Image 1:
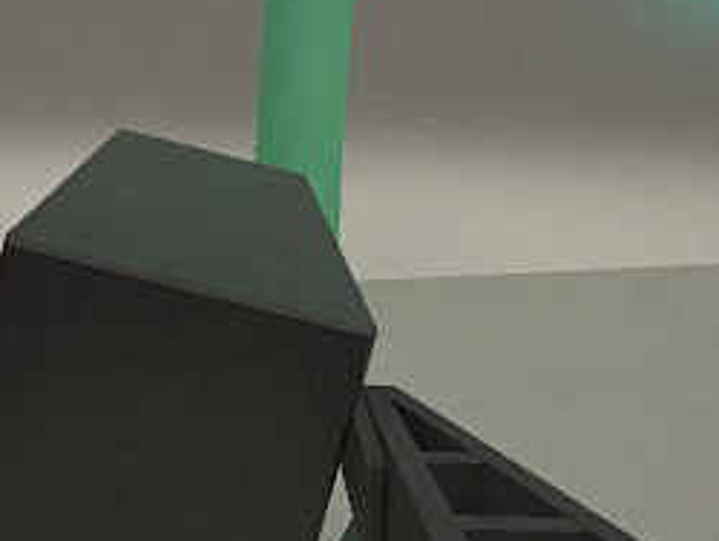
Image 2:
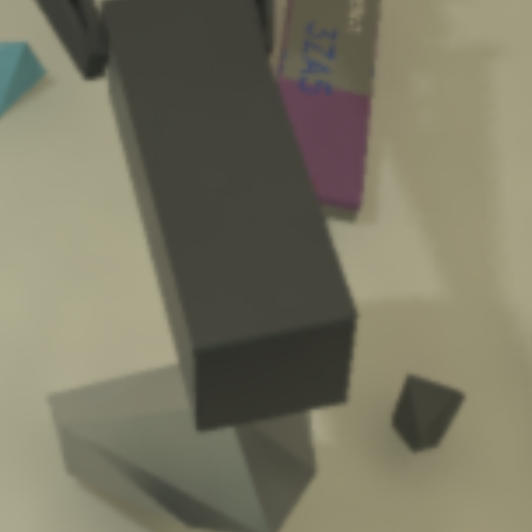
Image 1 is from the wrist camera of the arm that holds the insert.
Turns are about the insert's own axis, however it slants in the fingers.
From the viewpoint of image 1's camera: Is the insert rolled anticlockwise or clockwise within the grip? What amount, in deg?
14° clockwise

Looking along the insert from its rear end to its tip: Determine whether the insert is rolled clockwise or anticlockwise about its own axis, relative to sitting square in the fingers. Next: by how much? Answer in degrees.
14° clockwise

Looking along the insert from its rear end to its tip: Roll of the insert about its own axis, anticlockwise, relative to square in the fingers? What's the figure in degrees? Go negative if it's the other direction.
-14

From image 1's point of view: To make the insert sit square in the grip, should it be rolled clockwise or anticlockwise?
Anticlockwise

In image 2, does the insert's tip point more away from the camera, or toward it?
Toward
